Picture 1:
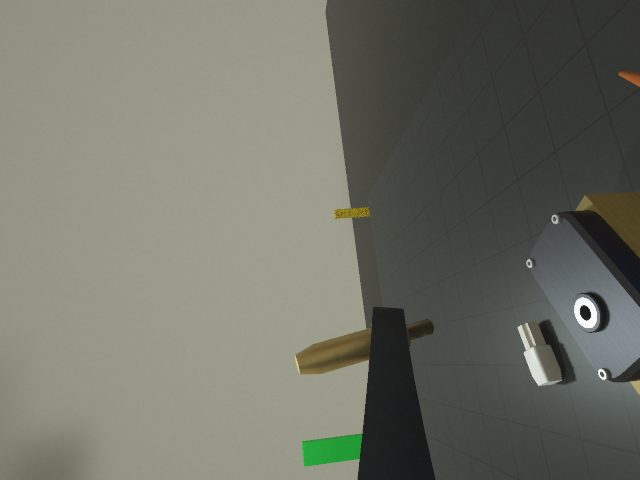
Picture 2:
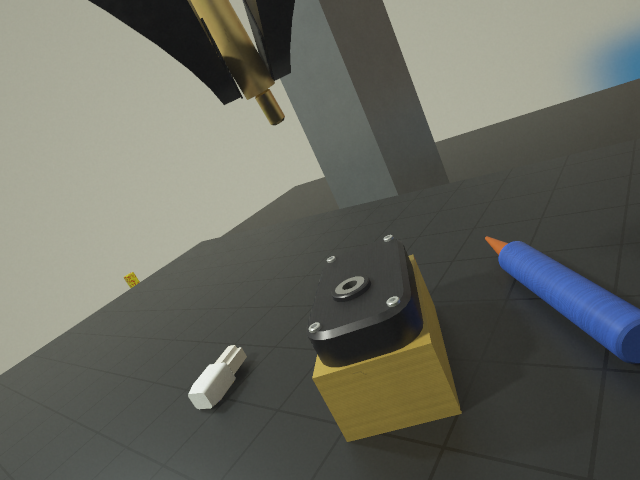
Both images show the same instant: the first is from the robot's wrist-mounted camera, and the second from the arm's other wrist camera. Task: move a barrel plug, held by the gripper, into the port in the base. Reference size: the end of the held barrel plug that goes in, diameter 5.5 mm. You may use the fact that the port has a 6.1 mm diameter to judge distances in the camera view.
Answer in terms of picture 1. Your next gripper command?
Tilt the barrel plug's rear end 10 deg toward the top of the picture and 3 deg to the far side, pivoting on its tip. Shift the barrel plug 0.9 mm toward the bottom of the picture and 2.1 mm to the far side. Then push it straight in.
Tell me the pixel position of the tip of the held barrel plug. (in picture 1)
[431, 325]
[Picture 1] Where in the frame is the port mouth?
[585, 312]
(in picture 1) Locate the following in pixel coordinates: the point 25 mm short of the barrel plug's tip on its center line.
[367, 344]
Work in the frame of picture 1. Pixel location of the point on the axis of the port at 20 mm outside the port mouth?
[537, 317]
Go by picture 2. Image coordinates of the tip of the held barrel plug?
[279, 122]
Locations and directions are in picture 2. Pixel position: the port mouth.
[349, 285]
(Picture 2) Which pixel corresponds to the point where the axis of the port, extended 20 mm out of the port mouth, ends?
[327, 238]
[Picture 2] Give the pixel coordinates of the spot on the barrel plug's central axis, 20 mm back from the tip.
[245, 64]
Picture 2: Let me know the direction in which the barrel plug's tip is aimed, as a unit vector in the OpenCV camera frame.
[0.48, 0.77, 0.42]
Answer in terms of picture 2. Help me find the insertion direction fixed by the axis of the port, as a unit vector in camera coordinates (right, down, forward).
[0.42, 0.86, 0.28]
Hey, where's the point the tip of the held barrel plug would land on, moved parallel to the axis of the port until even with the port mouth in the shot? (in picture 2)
[355, 283]
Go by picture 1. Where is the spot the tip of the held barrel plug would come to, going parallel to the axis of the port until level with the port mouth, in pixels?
[588, 309]
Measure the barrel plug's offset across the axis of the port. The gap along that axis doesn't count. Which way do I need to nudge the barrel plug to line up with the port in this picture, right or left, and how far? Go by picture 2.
Left, 2.1 mm
